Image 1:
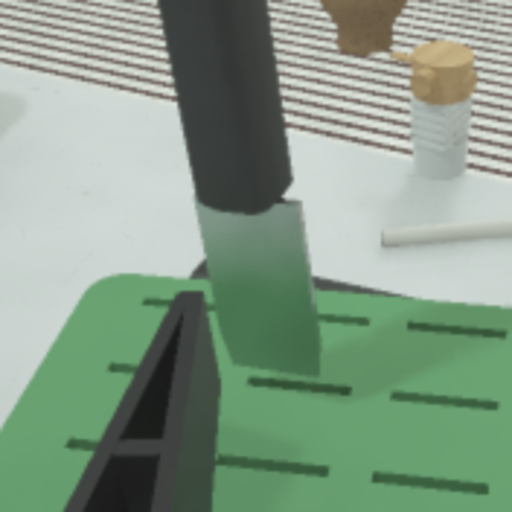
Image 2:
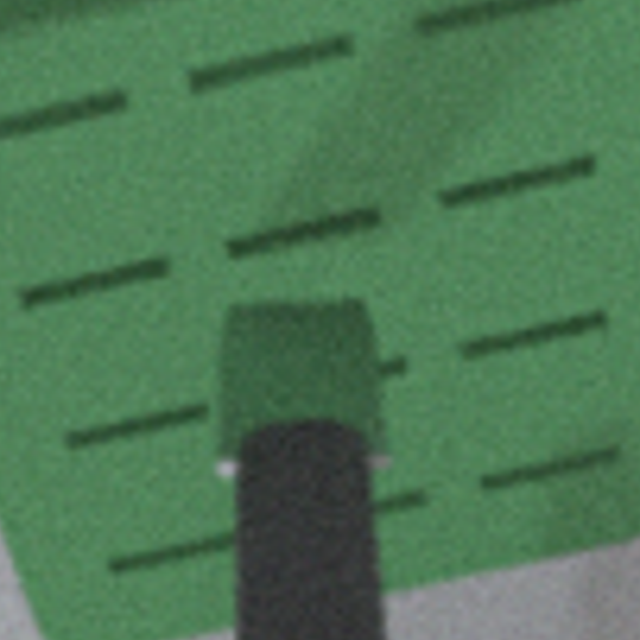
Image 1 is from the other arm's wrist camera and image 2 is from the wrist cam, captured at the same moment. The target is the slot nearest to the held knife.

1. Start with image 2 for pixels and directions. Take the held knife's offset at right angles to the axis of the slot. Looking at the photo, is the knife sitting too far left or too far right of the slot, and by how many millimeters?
Too far left, 2.9 mm
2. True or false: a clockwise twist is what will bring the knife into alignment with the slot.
False
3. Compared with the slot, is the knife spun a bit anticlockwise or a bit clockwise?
clockwise
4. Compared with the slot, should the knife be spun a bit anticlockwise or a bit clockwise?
anticlockwise
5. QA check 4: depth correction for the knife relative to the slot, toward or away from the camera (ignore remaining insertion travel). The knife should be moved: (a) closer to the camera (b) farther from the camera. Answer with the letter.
a
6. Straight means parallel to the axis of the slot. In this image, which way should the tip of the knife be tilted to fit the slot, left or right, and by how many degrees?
Left, 5 degrees
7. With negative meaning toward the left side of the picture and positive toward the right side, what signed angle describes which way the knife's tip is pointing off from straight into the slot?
+5°
